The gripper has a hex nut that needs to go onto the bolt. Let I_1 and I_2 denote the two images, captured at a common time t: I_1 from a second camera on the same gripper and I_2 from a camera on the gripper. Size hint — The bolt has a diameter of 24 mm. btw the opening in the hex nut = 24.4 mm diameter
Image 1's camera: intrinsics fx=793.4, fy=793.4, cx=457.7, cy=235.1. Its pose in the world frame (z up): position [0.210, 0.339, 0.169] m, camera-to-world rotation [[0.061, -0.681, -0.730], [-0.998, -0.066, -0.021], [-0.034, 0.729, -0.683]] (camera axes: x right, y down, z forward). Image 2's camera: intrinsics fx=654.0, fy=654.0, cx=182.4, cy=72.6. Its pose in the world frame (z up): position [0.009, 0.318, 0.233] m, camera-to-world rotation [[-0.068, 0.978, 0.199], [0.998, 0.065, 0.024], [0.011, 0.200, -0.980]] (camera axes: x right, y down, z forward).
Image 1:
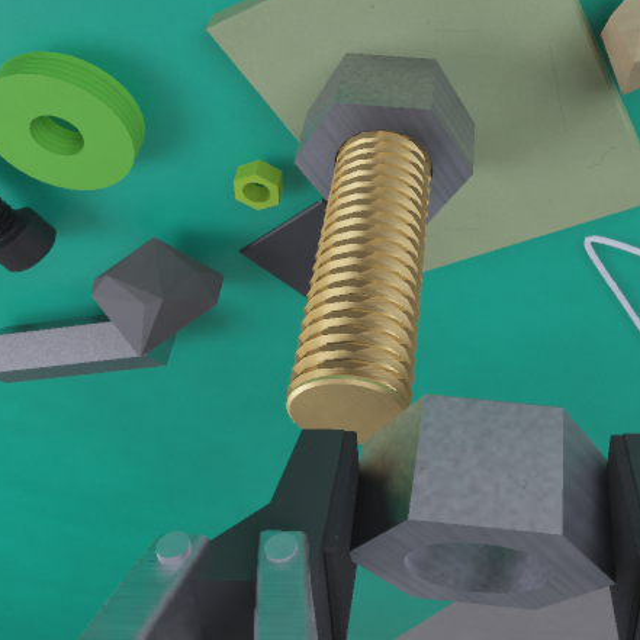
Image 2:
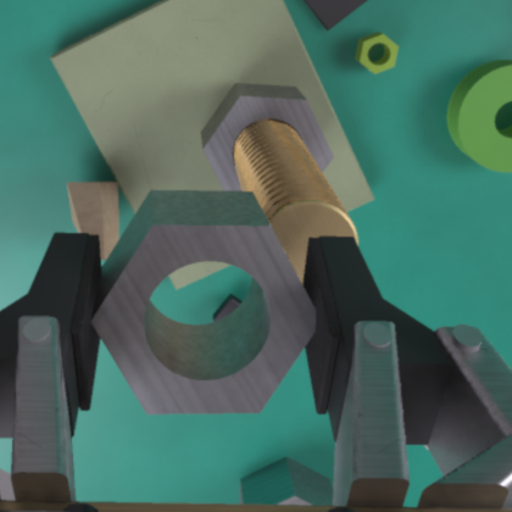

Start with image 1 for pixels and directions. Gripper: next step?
Tilt the hex nut's tail end 3° right and 3° towards the camera, pivoting on its leading end. Shift the hex nut 26 mm left and 4 mm away from the camera. Then guide it straight on.
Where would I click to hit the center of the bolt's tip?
(347, 415)
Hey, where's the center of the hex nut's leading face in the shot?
(487, 451)
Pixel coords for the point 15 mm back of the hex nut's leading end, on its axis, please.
(481, 536)
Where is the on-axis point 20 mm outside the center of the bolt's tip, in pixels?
(332, 518)
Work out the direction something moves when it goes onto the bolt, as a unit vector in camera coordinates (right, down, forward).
[0.03, -0.73, 0.68]
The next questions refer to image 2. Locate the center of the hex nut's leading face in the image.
(198, 273)
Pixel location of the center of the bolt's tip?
(309, 248)
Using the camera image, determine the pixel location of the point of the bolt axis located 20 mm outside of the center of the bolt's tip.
(329, 294)
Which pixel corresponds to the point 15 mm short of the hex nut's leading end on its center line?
(205, 307)
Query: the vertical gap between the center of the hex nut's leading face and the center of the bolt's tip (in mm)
8
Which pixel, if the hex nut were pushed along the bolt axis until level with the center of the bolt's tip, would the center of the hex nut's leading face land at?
(197, 257)
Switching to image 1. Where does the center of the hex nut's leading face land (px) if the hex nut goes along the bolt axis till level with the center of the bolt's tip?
(487, 413)
